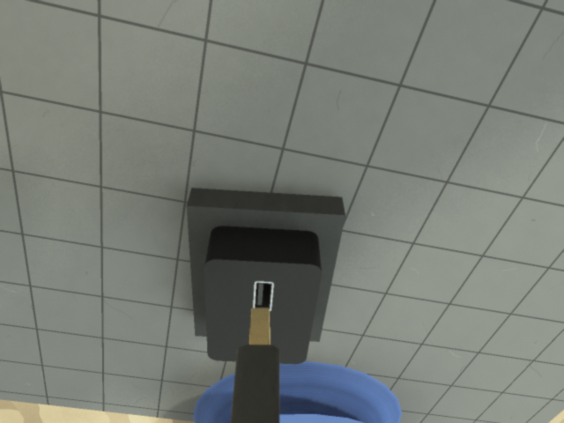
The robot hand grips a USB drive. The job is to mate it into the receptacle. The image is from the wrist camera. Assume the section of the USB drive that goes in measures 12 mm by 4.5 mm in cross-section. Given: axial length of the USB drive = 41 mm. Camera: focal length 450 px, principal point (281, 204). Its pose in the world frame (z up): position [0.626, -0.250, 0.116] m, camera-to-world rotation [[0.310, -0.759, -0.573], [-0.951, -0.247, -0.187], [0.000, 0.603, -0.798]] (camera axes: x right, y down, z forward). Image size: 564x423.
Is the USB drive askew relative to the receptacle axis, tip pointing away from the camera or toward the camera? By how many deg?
0°
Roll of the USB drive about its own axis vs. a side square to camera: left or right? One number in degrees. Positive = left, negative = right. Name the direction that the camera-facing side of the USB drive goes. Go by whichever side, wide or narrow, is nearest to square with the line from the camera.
3
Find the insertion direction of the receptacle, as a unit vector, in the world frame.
[0.00, 0.00, -1.00]
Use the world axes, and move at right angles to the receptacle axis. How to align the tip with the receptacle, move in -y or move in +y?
-y
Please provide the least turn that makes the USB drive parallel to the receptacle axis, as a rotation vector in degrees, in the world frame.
[0, 0, 0]
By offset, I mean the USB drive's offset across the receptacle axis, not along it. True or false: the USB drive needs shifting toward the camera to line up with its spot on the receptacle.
False
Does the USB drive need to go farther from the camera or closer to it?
Farther from the camera, by 10.4 mm.
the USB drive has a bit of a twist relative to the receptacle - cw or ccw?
ccw
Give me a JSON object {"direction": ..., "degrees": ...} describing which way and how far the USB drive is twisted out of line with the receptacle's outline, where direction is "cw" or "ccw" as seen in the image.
{"direction": "ccw", "degrees": 4}
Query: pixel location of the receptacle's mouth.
(263, 296)
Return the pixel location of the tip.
(261, 322)
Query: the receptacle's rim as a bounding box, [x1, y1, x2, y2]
[254, 282, 272, 310]
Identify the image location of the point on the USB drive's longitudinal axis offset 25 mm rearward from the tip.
(256, 418)
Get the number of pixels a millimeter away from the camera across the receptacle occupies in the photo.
2.2
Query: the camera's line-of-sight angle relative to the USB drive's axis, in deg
52°
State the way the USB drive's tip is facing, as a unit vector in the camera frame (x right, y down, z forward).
[0.00, -0.60, 0.80]
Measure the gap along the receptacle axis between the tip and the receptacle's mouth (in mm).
17.8 mm
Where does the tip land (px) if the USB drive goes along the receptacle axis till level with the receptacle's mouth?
(263, 272)
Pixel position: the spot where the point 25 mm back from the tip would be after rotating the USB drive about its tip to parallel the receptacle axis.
(256, 418)
